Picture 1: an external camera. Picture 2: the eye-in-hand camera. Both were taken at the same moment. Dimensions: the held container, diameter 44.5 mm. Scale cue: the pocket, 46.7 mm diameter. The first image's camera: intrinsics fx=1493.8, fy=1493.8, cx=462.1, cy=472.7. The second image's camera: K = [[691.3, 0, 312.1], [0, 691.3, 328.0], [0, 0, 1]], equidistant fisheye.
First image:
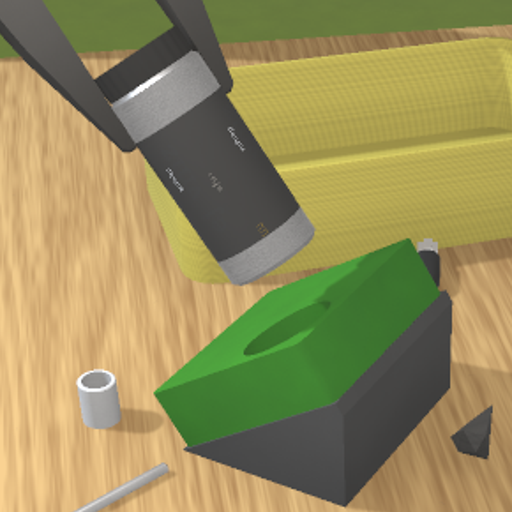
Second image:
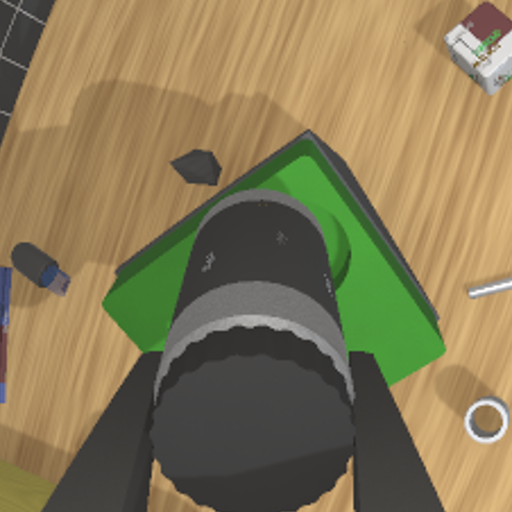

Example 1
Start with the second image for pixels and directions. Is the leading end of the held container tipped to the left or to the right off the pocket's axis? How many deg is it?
Left, 3 degrees

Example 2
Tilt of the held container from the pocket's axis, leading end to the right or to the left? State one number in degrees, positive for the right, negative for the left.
-3

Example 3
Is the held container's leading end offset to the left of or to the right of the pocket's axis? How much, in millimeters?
Left, 11 mm

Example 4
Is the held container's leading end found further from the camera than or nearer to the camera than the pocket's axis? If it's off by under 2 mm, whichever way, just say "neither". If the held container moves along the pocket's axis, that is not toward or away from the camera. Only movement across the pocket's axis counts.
Nearer

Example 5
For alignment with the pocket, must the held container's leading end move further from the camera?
Yes

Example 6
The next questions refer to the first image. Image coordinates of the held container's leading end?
(276, 259)

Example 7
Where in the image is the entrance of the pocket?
(286, 327)

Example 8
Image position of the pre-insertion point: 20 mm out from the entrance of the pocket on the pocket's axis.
(264, 290)

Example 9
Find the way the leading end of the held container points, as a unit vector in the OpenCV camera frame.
[0.52, 0.78, 0.34]

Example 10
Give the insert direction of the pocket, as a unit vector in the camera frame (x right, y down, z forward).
[0.47, 0.81, 0.34]

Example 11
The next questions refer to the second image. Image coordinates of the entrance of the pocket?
(290, 255)

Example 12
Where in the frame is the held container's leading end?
(259, 250)

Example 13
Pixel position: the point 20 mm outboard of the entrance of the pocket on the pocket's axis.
(288, 276)

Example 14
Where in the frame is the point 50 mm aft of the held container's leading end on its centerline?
(257, 318)

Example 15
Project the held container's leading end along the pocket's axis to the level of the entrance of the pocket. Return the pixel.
(265, 220)

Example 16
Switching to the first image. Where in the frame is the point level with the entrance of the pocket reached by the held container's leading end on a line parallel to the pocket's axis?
(311, 319)

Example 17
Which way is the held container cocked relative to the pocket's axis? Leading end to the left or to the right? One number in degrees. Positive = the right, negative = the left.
3
